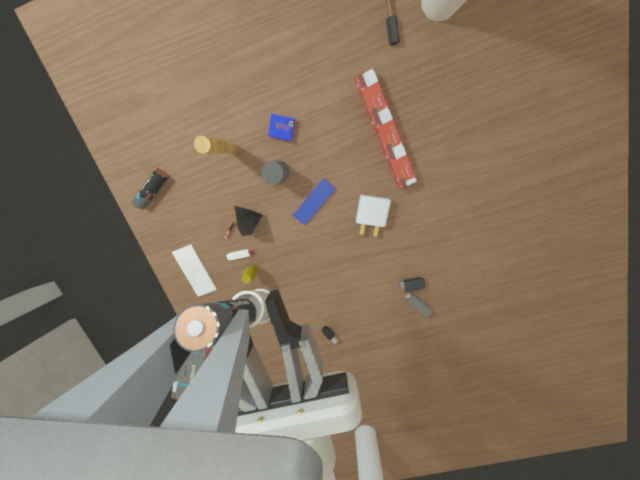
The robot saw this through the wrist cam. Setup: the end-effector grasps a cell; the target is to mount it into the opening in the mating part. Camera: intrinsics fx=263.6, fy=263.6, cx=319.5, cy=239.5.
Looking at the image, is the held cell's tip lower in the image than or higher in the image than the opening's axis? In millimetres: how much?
2.3 mm lower
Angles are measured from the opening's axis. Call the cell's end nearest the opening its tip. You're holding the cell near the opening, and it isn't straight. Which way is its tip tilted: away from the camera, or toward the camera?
away
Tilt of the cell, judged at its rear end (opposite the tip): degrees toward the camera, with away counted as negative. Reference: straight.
2°
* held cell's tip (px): x=242, y=313
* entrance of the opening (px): x=246, y=309
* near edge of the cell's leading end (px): x=256, y=309
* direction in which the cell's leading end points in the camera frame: [0.01, 0.18, 0.98]
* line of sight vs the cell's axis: 17°
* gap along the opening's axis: 9.7 mm
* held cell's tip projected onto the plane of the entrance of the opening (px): x=246, y=312
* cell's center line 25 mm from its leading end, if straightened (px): x=228, y=316
